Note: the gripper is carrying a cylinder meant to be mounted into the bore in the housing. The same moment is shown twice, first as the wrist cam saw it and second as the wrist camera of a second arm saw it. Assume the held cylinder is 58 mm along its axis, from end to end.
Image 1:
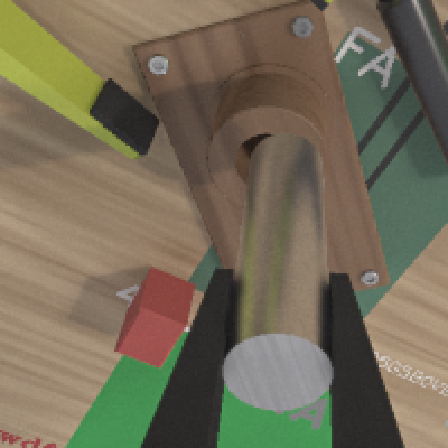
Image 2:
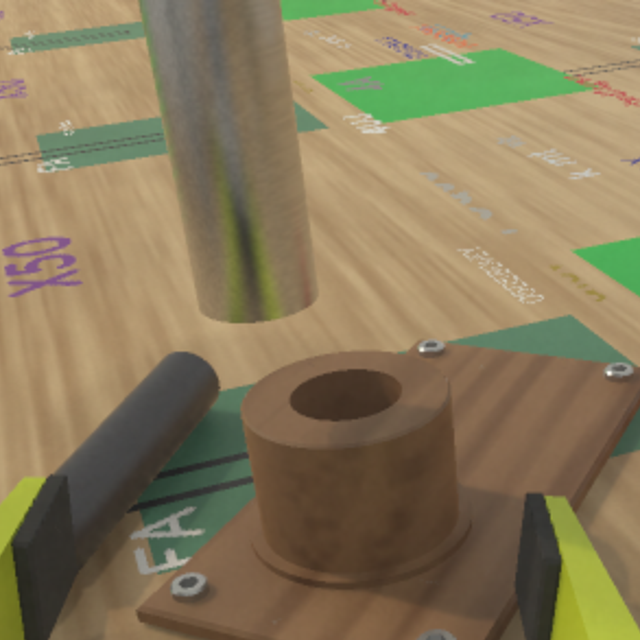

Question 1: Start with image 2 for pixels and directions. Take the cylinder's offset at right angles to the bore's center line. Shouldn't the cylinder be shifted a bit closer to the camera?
No

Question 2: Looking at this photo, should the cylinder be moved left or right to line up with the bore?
It should be moved right.
